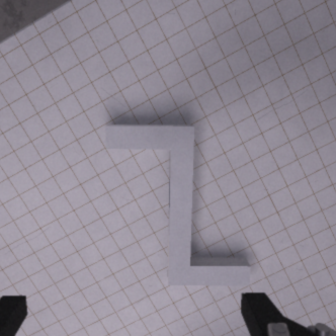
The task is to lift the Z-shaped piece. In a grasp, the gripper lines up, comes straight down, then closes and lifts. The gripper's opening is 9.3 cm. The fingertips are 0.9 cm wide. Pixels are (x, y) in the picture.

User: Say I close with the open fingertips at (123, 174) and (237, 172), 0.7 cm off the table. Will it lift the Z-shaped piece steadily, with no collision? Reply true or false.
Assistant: true
